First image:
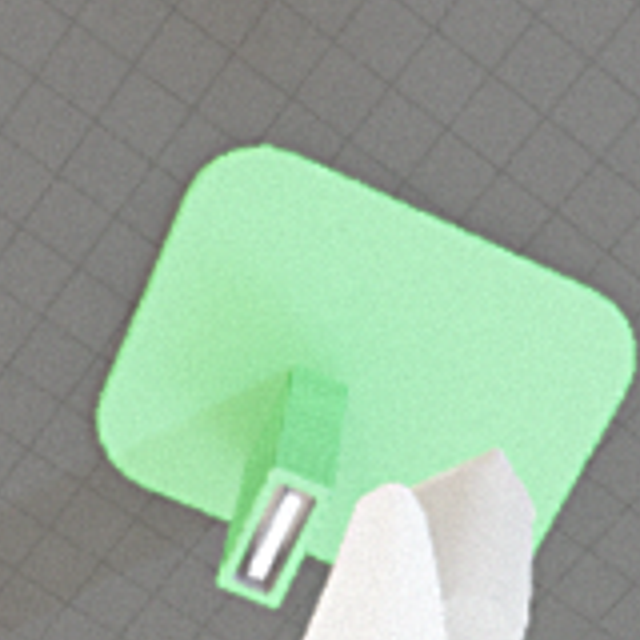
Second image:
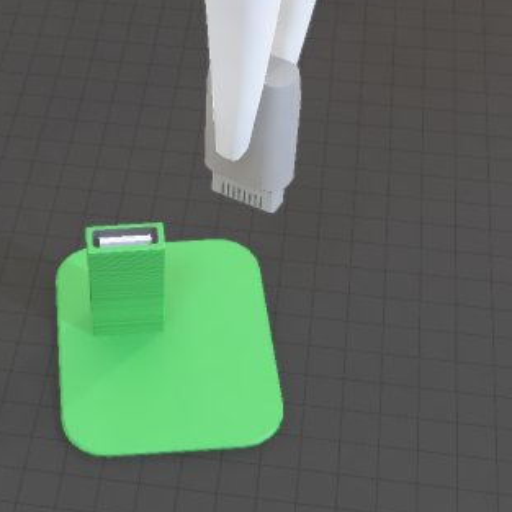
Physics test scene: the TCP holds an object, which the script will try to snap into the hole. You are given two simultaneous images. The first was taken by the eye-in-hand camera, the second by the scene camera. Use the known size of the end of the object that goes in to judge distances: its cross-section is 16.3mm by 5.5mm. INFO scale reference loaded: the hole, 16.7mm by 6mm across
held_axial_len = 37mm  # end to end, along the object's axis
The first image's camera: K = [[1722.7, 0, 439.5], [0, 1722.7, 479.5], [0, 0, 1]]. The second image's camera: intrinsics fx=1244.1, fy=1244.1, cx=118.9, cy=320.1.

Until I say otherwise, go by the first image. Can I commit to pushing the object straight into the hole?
No. Tilt the object's back end 4° right, pivoting on its leading end. Turn it 36° counterclockwise, as seen from its back end. Shift the object 20.4 mm left and 22.6 mm away from the camera. Then slide it straight in.
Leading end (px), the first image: (447, 494)
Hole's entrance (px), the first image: (274, 540)
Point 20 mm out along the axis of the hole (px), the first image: (259, 619)
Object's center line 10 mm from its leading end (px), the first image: (441, 533)
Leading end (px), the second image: (247, 195)
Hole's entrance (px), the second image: (125, 236)
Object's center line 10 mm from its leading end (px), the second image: (249, 162)
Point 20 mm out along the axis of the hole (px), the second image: (123, 181)
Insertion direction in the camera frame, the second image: [0.03, 0.61, 0.79]
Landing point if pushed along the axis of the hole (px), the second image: (241, 266)
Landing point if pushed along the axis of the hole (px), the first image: (448, 402)
